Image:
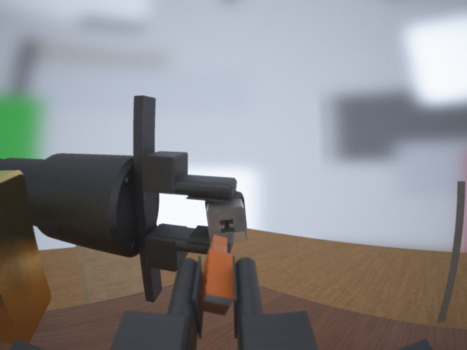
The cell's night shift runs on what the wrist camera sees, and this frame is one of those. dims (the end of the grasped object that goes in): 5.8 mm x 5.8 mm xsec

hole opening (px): [226, 226]
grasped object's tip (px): [218, 241]
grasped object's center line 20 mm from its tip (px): [217, 271]
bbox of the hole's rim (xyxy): [219, 219, 234, 233]
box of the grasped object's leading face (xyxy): [210, 234, 226, 247]
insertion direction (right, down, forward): [-0.03, -0.18, 0.98]
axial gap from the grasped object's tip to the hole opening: 3 mm
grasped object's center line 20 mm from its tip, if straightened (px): [218, 264]
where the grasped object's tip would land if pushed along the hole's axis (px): [218, 238]
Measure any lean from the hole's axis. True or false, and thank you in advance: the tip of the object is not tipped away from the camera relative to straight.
True
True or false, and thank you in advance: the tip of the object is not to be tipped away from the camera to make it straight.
False
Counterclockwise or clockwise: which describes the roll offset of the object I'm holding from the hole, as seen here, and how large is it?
Clockwise, 24°.
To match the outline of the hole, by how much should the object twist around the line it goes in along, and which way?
Anticlockwise, 24°.
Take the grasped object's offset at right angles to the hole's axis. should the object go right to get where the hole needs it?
yes
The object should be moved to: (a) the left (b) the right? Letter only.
b
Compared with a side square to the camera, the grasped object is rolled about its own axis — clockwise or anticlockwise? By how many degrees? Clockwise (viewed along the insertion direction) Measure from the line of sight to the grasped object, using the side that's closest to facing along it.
clockwise, 15°
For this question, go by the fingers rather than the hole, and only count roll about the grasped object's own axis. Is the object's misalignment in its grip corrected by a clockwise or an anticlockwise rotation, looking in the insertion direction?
Anticlockwise
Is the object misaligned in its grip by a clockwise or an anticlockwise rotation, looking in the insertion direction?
Clockwise
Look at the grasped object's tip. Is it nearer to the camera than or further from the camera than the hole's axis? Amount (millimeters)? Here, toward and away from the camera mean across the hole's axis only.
further, 6 mm
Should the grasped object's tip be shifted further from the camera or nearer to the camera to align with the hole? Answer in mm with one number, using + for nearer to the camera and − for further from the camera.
+6
